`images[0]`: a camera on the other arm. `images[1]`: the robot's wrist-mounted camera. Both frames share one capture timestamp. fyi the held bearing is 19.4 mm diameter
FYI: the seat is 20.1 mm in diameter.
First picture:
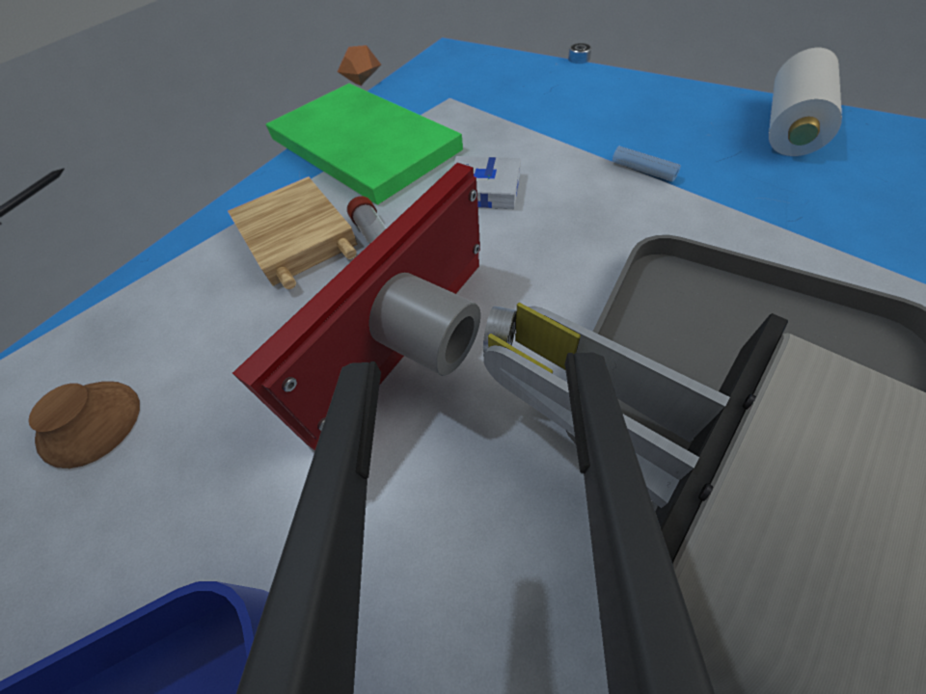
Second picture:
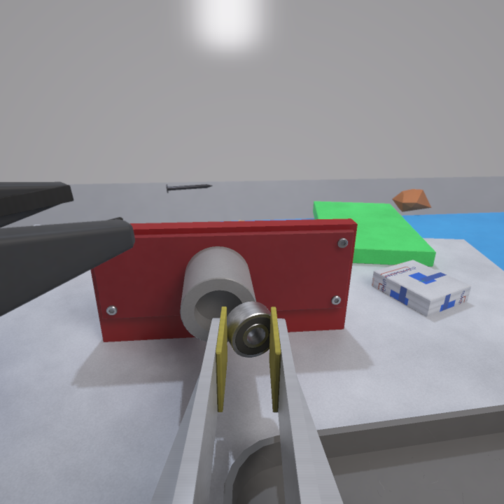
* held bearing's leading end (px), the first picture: [489, 329]
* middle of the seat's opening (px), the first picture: [460, 340]
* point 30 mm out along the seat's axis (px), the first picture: [529, 374]
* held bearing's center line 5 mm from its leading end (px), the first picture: [502, 332]
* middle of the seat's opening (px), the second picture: [219, 312]
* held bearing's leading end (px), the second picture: [247, 323]
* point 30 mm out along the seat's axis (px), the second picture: [221, 361]
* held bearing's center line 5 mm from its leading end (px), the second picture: [252, 330]
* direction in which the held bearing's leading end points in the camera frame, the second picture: [-0.37, -0.37, 0.85]
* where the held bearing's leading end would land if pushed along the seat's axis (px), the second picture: [245, 314]
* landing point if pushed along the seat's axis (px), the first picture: [475, 323]
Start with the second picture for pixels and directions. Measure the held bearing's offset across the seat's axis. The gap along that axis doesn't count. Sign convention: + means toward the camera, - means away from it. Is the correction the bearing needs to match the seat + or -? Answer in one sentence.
The correction is +.
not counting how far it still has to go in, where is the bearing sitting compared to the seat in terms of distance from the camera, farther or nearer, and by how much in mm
farther, 2 mm
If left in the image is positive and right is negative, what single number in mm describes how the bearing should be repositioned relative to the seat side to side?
+11 mm
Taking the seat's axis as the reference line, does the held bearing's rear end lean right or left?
right
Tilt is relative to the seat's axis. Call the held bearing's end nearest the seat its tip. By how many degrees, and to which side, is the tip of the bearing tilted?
16° to the left
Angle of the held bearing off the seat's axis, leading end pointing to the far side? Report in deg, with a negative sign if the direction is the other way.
-1
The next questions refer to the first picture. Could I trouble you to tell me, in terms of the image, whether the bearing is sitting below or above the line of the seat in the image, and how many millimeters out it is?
Above, 9 mm
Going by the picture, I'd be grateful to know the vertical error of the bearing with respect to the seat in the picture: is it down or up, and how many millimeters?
Up, 9 mm
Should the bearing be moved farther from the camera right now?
No
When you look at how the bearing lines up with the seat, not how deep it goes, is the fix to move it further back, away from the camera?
No
